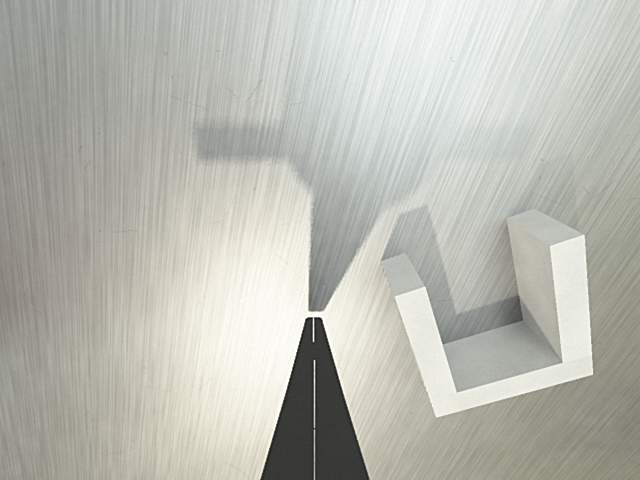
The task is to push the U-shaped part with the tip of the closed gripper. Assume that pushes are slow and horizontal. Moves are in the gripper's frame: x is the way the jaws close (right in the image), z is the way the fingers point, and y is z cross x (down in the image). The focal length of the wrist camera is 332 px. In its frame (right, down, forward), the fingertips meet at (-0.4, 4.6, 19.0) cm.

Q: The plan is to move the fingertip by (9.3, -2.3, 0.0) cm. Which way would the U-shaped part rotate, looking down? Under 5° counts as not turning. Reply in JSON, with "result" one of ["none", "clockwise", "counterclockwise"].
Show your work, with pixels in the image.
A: The push goes from (313, 320) to (483, 284).
In the image, it goes mostly right.
The center of mass is at (486, 328). Projected to the push's height, it's at (477, 315).
The push's line passes above the center of mass.
Pushing right, above the center of mass, turns it clockwise.
Answer: {"result": "clockwise"}

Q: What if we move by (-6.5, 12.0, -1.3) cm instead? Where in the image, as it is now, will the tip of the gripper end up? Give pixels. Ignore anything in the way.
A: (218, 479)

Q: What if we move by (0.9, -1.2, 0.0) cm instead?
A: (329, 302)
